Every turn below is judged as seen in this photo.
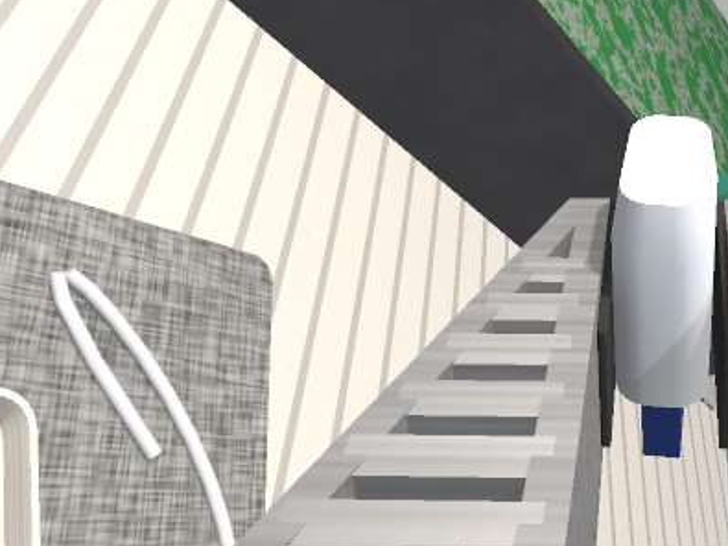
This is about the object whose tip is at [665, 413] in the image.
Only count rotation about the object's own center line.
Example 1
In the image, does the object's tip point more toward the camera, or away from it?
Away

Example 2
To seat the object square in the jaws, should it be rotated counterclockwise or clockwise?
Counterclockwise
